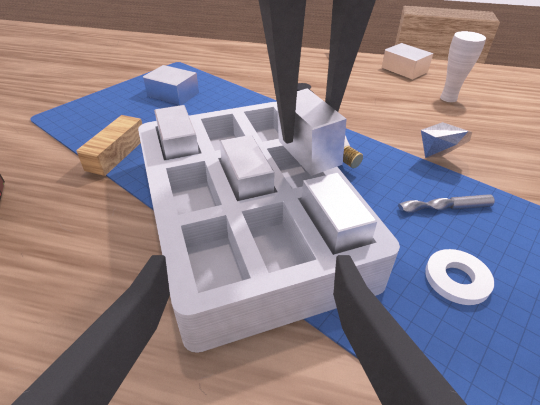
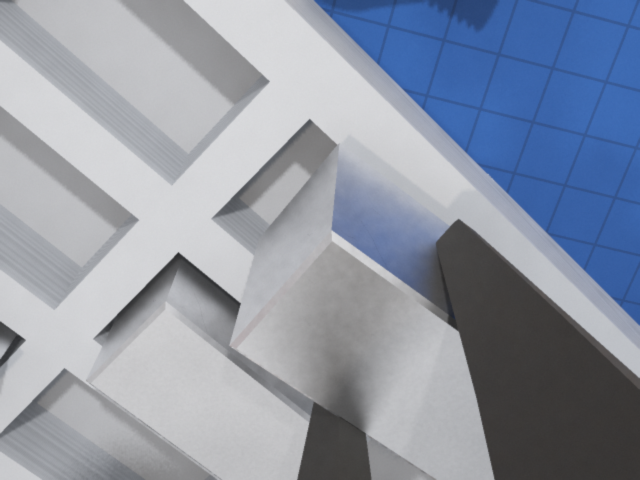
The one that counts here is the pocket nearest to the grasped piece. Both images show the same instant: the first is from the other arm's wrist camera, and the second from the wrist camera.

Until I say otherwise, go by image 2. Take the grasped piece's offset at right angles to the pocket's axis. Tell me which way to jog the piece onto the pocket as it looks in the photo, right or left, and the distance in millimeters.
Left, 9.7 millimeters

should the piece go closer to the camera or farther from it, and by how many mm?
farther from the camera, 1.7 mm

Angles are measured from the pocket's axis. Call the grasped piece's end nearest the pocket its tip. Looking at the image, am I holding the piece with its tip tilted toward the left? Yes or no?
No

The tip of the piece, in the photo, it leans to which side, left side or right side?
right

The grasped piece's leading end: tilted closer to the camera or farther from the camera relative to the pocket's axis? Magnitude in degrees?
closer, 2.2°

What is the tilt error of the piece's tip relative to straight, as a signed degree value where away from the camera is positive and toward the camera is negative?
-2.2°

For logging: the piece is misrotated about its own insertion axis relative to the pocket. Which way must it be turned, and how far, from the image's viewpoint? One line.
clockwise 6.2 degrees

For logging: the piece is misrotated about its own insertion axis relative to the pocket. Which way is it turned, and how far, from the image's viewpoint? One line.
counterclockwise 6.2 degrees
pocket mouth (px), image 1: (296, 163)
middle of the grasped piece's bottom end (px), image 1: (309, 153)
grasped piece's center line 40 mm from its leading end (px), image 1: (309, 109)
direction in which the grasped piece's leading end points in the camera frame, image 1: [0.06, 0.73, 0.68]
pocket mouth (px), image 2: (352, 253)
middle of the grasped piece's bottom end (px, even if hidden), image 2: (397, 262)
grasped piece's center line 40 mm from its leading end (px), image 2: (405, 372)
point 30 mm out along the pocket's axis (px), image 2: (357, 317)
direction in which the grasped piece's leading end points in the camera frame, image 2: [0.05, -0.45, 0.89]
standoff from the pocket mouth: 1.15 cm
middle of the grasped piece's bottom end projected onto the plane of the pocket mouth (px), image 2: (393, 241)
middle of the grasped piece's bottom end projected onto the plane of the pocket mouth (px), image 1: (308, 164)

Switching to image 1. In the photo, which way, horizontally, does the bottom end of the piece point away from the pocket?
Right

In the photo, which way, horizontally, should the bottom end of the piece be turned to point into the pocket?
Left
